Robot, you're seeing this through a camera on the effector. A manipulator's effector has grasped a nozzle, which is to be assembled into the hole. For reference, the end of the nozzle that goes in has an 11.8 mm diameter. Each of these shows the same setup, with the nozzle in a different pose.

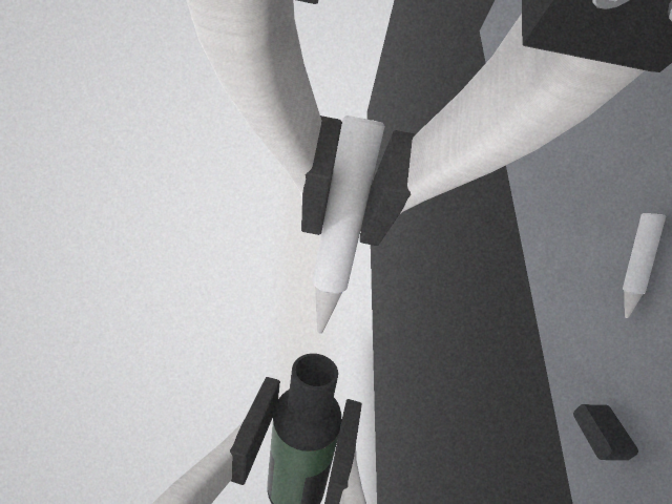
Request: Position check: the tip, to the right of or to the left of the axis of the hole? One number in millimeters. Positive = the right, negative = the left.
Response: -0.7
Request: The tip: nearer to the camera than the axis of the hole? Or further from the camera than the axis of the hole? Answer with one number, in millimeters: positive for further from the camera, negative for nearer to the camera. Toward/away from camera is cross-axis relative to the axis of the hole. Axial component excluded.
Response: 4.5
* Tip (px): (320, 331)

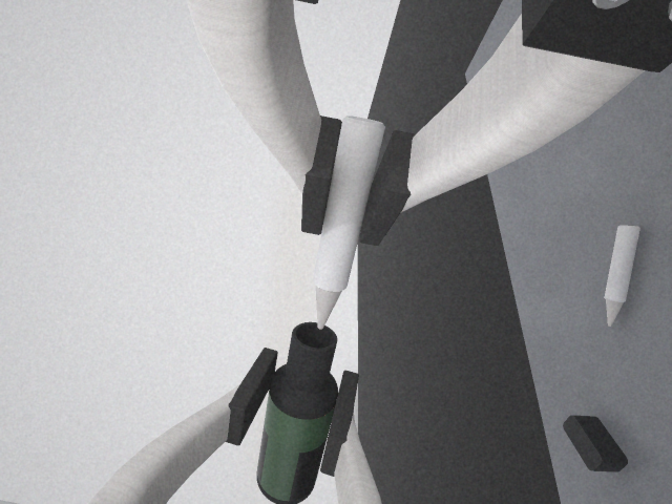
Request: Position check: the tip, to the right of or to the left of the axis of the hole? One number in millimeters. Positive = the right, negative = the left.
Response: 1.7
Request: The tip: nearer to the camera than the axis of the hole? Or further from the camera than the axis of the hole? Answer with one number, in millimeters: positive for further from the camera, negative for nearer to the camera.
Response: -2.3
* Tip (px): (320, 327)

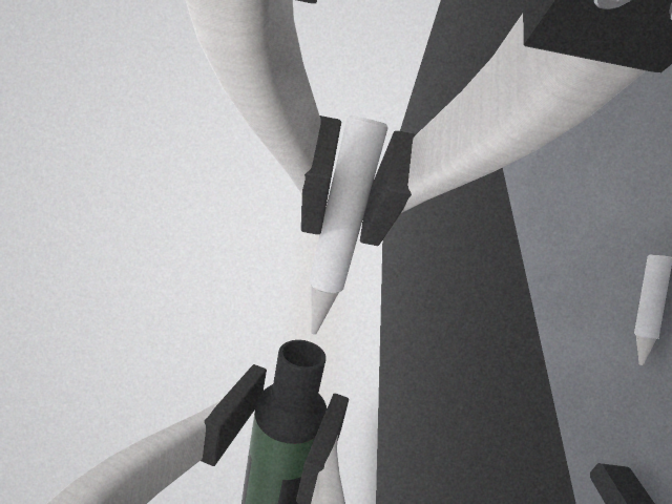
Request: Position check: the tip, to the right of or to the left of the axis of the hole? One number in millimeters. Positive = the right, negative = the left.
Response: 2.9
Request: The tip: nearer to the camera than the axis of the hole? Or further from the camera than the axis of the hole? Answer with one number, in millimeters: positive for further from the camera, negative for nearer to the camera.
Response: 0.5
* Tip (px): (313, 332)
